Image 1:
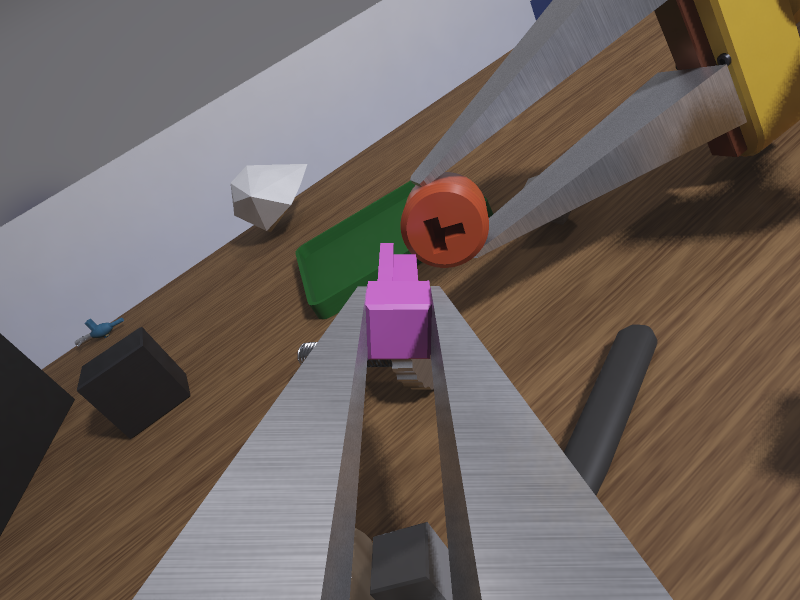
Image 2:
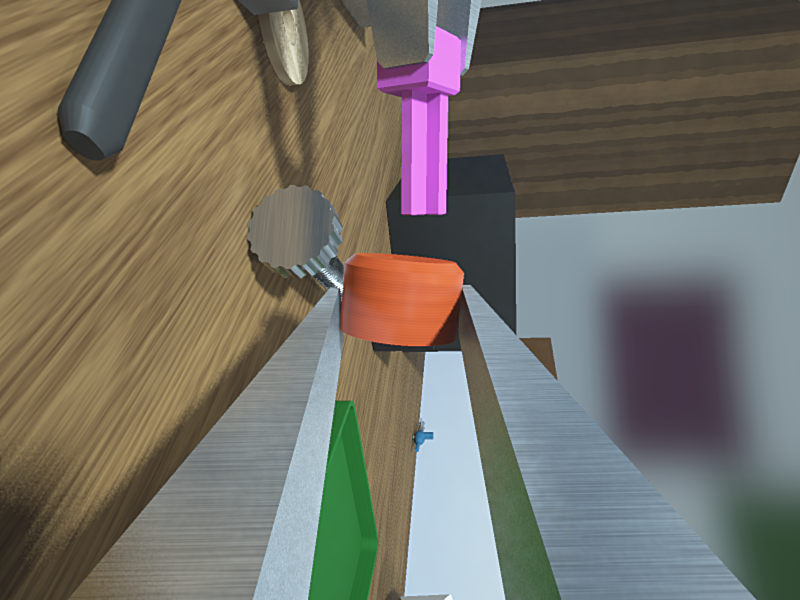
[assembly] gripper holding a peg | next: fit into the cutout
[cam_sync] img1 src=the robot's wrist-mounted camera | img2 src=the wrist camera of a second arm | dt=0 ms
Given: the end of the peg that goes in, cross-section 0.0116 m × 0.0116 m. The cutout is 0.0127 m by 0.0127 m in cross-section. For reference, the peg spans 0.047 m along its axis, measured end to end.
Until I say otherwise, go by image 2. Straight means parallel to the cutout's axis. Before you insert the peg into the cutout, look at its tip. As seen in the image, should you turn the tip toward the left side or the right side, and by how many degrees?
The left side, 5 degrees
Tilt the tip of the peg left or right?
Left
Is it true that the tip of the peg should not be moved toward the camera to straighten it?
No
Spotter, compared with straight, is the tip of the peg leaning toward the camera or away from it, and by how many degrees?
Away from the camera, 4°
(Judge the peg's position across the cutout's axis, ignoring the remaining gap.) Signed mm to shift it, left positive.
4 mm
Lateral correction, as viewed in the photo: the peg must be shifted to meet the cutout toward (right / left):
Left
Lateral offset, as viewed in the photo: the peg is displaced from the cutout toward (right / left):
Right
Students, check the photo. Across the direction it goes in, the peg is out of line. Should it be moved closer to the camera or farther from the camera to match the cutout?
Closer
